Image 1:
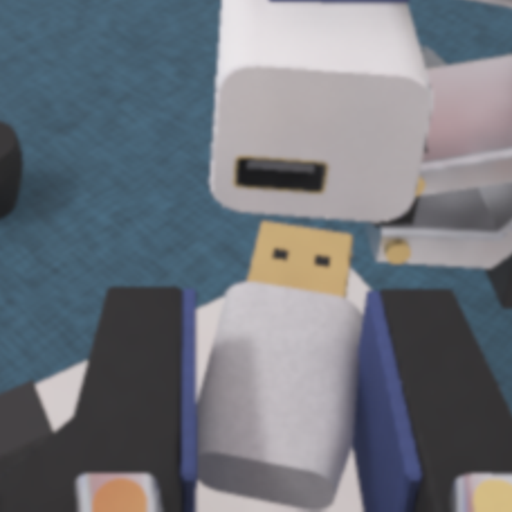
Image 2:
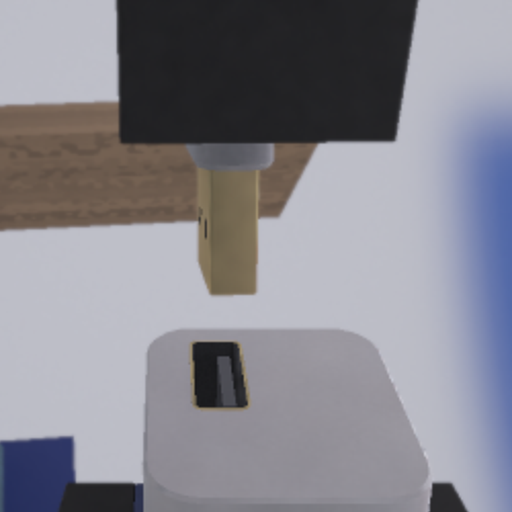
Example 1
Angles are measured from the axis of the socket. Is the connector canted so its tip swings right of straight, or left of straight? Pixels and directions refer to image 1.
Right
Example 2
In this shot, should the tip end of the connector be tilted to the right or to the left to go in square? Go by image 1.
It should be tilted to the left.
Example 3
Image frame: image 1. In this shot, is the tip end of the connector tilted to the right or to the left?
It's tilted to the right.
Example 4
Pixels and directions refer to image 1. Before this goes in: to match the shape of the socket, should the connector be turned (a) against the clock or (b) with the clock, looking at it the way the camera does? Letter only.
b
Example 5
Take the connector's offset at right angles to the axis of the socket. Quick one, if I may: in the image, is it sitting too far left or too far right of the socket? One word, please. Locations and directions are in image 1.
right
